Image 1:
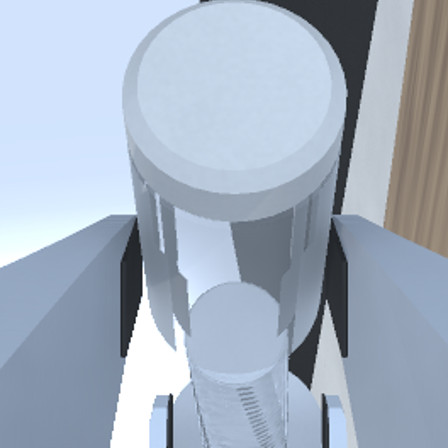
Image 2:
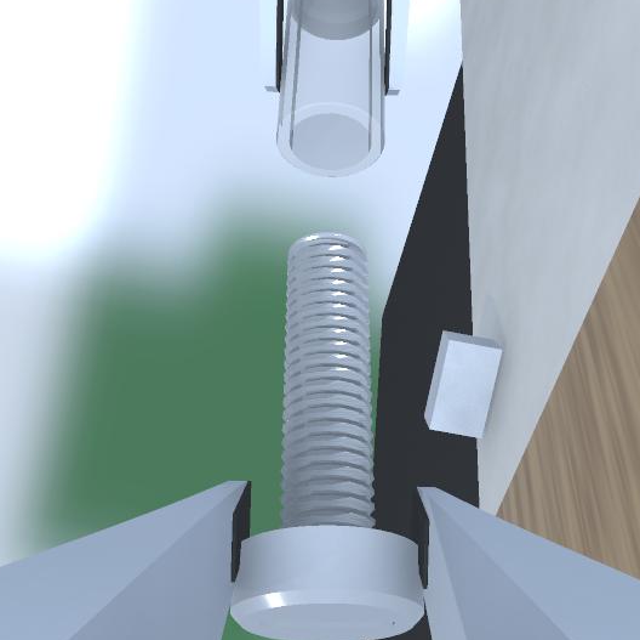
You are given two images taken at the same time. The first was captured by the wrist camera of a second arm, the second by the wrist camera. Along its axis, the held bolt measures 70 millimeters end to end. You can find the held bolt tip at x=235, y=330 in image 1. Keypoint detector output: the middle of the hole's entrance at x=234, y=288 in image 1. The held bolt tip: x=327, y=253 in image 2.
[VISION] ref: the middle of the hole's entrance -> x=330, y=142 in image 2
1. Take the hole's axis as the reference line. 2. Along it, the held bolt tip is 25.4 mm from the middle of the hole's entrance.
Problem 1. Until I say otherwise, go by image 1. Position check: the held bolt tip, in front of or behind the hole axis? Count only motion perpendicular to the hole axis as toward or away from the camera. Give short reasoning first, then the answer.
Image 1: tip at x=235, y=330, hole at x=234, y=288
Image 2: tip at x=327, y=253, hole at x=330, y=142
Let g be the gap along the axis, d the offset away from image 1's camera, and s the offset to the right in image 1
s ≈ 0.2 mm
In image 1 it looks 5.9 mm out along the axis: 0.38 g - 0.92 d = 5.9
In image 2 it looks 21.4 mm out along the axis: 0.74 g + 0.68 d - 0.01 s = 21.4
Solving: g = 25.2 mm, d = 4.0 mm
=> behind
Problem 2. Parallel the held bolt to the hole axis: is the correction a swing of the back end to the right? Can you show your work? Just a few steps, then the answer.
Tip at x=235, y=330
50 mm back along its center line: x=243, y=426
If it were straight, that would be at x=235, y=434
The difference has a component of 8.6 px to the right
At about 5.58 px/mm, that's 8.6 / 5.58 = 1.5 mm
Its back end leans asin(1.5 / 50) = 2° that way, so its tip points to the left
=> no
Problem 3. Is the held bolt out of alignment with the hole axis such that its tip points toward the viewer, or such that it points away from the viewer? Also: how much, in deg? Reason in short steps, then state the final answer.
Tip at x=235, y=330
50 mm back along its center line: x=243, y=426
If it were straight, that would be at x=235, y=434
The difference has a component of 7.9 px away from the viewer
At about 5.73 px/mm, that's 7.9 / 5.73 = 1.4 mm
Its back end leans asin(1.4 / 50) = 2° that way, so its tip points toward the viewer
=> 2 degrees toward
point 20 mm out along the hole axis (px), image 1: x=234, y=344
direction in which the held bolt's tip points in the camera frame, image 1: [-0.03, -0.59, -0.81]
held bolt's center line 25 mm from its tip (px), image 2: x=327, y=367
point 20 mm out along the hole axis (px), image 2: x=327, y=218
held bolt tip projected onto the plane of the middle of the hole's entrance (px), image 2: x=331, y=155
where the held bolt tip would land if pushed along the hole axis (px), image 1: x=235, y=259
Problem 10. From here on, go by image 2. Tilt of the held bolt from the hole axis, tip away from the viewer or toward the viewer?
toward
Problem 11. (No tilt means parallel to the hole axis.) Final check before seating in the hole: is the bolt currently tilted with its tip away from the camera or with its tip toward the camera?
It is tilted with its tip 2° toward the camera.
